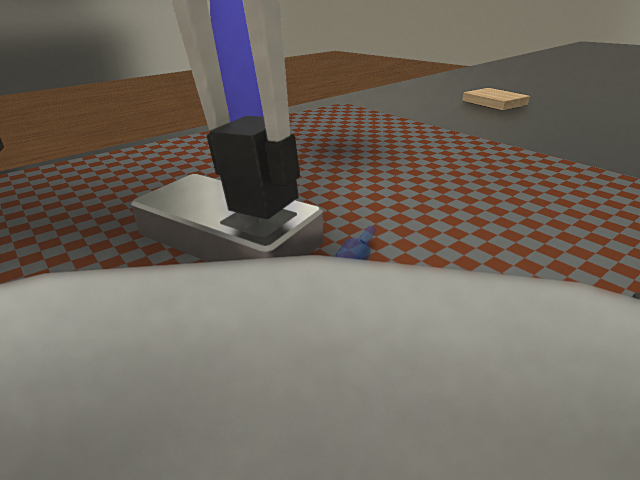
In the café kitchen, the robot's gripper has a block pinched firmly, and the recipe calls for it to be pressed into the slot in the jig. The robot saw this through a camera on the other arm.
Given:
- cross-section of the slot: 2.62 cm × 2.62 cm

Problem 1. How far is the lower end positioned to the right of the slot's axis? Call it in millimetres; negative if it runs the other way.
2.7
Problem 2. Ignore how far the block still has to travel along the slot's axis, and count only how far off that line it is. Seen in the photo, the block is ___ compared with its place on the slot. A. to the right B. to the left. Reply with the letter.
A
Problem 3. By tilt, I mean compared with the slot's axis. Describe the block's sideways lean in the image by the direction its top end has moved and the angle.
Left, 5°
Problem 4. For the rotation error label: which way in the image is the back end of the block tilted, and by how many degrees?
Left, 5°
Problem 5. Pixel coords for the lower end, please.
(263, 203)
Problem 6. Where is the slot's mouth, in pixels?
(259, 218)
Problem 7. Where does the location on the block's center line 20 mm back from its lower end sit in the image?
(255, 160)
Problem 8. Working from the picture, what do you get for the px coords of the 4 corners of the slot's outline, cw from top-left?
(217, 223), (255, 200), (299, 213), (263, 238)
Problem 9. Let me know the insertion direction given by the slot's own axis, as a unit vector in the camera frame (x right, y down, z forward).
[0.01, 0.86, 0.52]
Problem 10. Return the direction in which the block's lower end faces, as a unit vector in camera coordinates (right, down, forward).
[0.10, 0.85, 0.51]
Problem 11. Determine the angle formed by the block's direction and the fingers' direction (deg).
0
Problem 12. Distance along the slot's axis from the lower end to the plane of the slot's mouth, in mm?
7.1 mm
